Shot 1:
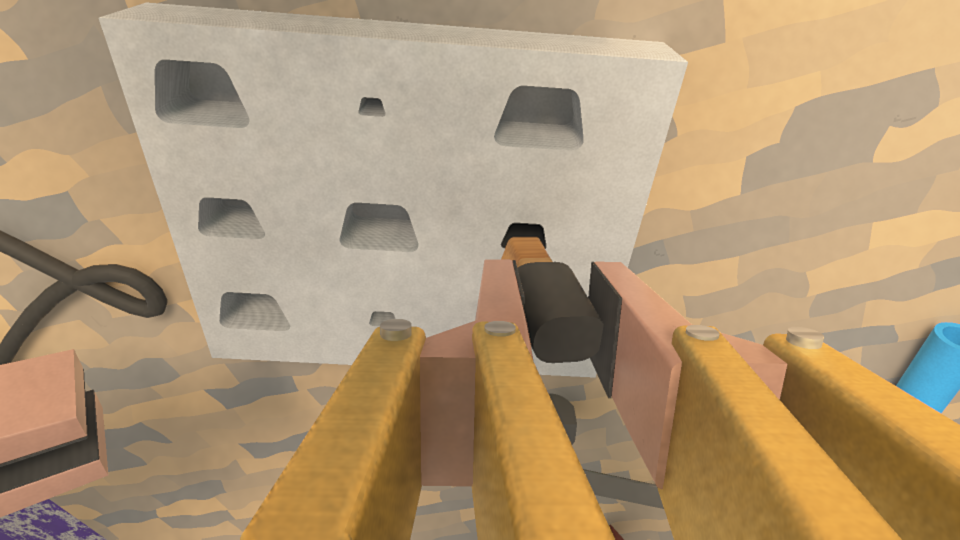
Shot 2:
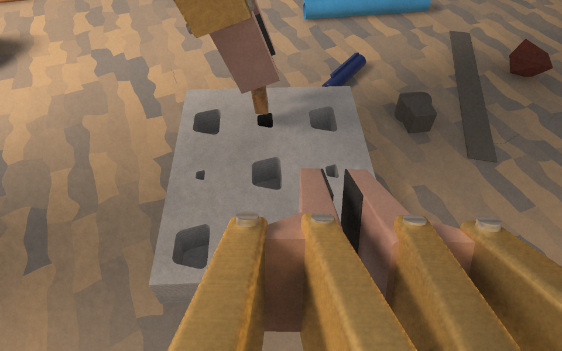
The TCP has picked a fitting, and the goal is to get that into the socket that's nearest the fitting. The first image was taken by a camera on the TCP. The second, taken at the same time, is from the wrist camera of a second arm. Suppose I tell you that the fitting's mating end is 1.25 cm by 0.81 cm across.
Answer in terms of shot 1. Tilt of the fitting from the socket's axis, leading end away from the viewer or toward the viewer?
away
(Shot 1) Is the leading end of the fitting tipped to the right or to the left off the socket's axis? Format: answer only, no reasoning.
left
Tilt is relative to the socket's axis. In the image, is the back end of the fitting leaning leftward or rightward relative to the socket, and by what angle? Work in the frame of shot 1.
Rightward, 11°
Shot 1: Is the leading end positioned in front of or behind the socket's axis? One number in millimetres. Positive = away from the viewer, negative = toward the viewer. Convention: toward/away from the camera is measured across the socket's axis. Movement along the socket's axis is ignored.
-2
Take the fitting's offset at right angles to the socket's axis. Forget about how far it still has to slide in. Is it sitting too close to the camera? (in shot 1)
Yes
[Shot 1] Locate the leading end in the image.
x=522, y=249
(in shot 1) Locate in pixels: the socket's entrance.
x=524, y=236
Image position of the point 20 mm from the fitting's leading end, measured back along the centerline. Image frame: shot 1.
x=541, y=286
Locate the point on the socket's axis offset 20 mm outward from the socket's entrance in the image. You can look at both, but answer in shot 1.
x=529, y=277
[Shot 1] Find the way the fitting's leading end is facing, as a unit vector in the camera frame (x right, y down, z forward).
[-0.17, -0.49, 0.85]
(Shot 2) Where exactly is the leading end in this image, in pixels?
x=261, y=109
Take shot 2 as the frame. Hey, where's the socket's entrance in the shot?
x=265, y=120
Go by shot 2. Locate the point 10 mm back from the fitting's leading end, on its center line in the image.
x=259, y=94
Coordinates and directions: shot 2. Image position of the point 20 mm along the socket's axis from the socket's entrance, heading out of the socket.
x=264, y=93
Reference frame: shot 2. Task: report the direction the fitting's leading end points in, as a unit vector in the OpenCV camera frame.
[0.11, 0.76, 0.64]
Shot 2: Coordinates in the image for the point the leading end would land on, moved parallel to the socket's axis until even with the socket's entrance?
x=262, y=121
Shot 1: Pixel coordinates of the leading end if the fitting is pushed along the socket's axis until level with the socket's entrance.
x=520, y=231
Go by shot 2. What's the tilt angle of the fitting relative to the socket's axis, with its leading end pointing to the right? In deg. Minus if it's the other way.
6
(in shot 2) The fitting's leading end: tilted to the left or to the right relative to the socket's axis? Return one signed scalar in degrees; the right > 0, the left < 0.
6
